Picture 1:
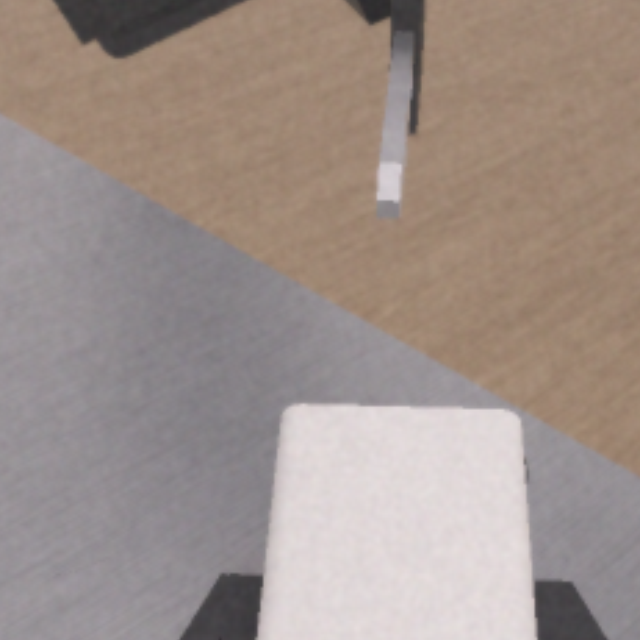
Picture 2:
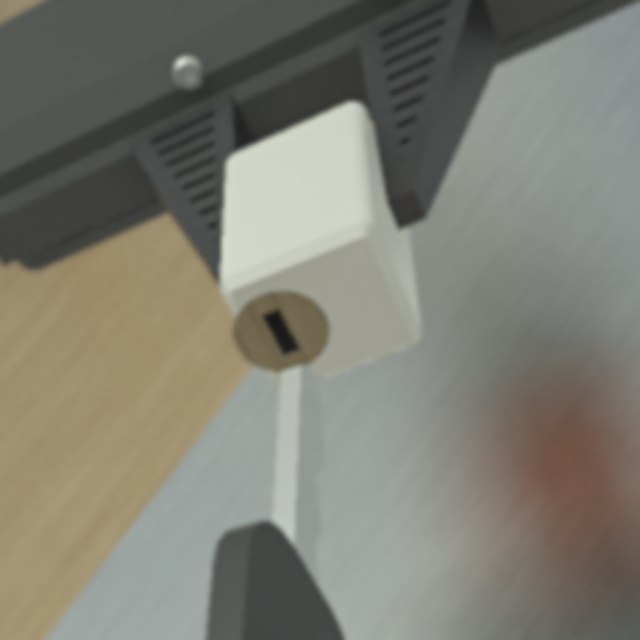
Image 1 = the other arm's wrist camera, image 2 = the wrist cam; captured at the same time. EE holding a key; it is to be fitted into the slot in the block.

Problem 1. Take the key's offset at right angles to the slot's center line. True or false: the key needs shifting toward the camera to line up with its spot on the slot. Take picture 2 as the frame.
False

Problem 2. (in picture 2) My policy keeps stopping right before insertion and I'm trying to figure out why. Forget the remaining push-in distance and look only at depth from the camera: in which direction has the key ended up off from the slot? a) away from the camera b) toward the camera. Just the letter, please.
b

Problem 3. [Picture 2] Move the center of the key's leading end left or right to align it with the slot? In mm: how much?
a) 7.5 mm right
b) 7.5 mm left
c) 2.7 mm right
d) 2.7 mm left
d

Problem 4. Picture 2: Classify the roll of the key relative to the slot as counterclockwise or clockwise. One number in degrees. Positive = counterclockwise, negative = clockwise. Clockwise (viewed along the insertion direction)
-1

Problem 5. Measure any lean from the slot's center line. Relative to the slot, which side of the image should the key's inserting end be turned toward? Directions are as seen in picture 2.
Left

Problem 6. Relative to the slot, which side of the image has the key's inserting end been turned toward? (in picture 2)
Right
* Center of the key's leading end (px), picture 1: (388, 209)
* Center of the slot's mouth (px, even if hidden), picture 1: (460, 477)
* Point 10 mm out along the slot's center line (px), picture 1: (458, 405)
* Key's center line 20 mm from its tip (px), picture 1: (398, 107)
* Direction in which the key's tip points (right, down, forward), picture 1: [-0.08, 0.76, -0.65]
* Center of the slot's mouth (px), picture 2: (281, 332)
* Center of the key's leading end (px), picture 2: (304, 375)
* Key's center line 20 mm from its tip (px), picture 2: (299, 501)
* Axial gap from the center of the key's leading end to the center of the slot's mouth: 27.0 mm
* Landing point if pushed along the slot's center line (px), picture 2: (300, 242)
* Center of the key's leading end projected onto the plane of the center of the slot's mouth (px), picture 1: (382, 386)

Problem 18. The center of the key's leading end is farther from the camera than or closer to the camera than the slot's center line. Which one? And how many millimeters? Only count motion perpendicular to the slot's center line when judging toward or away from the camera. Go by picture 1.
11.4 mm closer

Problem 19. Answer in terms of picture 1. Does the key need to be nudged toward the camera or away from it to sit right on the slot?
Away from it
